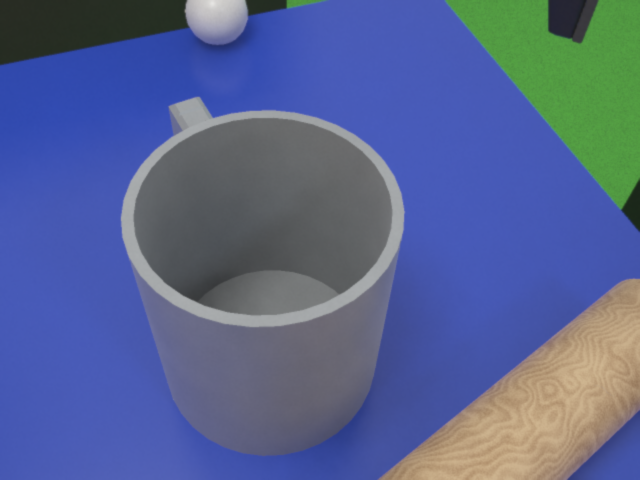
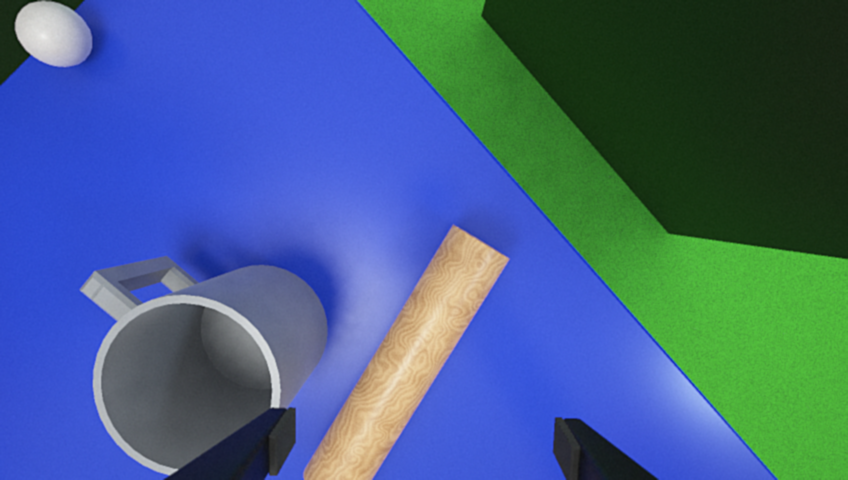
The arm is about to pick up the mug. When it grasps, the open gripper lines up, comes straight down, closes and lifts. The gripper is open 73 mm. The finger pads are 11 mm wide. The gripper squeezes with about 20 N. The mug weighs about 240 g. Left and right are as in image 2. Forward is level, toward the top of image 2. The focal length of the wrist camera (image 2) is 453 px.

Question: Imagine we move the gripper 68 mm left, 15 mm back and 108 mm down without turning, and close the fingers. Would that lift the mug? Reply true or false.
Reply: true

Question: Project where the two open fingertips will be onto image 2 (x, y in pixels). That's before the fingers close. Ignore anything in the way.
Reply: (229, 350) and (367, 354)

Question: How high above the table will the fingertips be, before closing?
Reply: 52 mm

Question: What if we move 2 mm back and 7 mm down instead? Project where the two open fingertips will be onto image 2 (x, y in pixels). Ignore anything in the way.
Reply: (303, 421) and (547, 429)
